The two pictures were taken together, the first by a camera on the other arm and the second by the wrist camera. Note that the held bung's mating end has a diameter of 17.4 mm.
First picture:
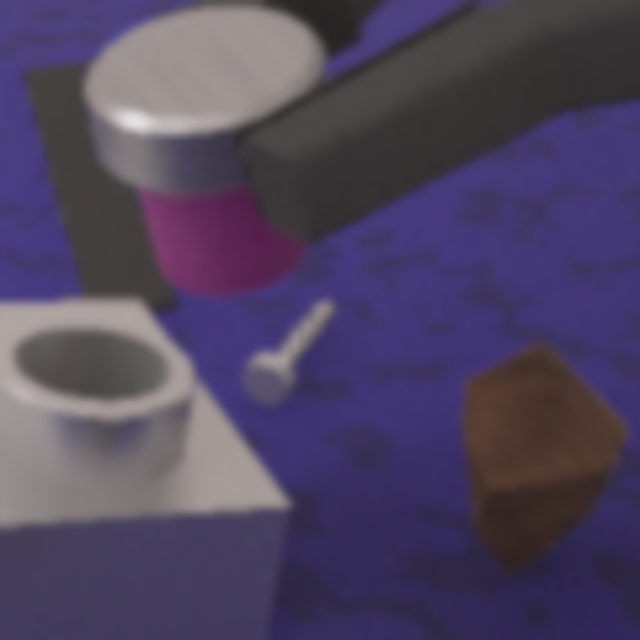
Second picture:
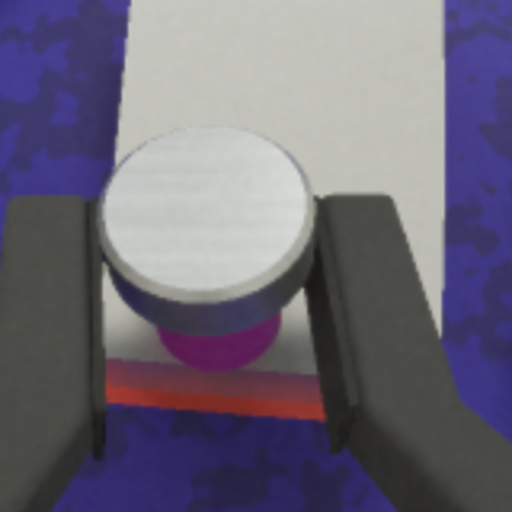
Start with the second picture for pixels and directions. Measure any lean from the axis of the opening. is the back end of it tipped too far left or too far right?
left
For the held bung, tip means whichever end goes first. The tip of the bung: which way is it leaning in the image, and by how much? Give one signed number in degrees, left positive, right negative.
-4°
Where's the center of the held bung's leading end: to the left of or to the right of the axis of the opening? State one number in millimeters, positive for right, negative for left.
-1
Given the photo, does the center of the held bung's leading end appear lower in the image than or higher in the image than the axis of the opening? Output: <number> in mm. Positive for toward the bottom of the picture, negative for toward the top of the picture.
15
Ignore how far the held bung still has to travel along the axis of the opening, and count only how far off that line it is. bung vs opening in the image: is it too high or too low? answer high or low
low
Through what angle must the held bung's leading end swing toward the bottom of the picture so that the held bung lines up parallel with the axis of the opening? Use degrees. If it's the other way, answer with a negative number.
-19
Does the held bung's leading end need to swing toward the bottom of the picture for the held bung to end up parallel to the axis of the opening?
No
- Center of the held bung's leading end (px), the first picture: (232, 250)
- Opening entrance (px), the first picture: (92, 362)
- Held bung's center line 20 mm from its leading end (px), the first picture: (207, 93)
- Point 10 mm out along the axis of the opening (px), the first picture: (102, 280)
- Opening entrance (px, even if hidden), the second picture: (222, 231)
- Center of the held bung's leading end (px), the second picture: (218, 315)
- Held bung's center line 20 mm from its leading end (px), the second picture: (207, 224)
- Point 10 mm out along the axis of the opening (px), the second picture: (223, 211)
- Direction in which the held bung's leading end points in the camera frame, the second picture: [0.19, 0.58, 0.79]
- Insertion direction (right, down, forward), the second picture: [0.13, 0.28, 0.95]
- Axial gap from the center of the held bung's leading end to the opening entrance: 13 mm
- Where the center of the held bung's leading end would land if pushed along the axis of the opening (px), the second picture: (216, 335)
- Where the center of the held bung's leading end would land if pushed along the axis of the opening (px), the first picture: (216, 355)
